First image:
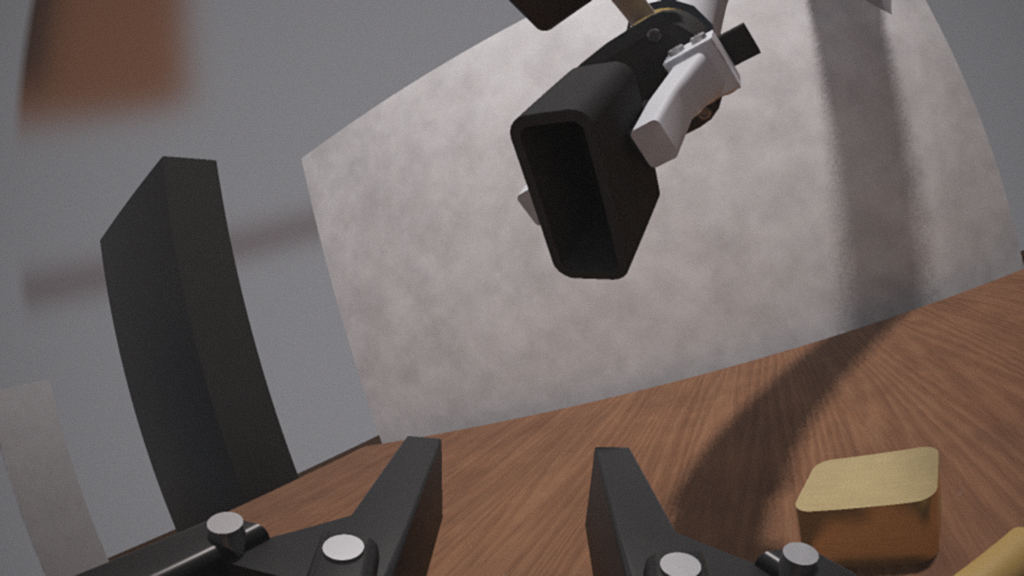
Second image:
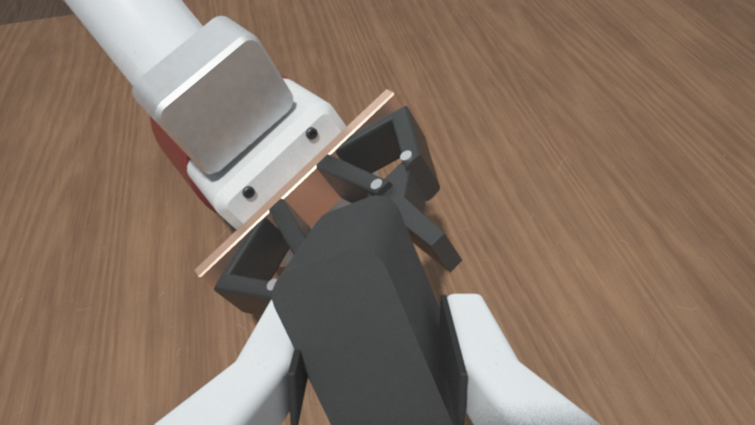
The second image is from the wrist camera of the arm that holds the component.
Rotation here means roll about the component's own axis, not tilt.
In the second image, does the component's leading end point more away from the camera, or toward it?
away
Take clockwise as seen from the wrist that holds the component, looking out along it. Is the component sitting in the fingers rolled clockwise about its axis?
no
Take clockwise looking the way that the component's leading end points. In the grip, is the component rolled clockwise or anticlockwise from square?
anticlockwise
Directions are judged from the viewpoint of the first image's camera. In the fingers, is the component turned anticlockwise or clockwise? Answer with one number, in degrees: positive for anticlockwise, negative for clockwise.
-22
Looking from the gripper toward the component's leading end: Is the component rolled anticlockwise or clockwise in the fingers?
anticlockwise
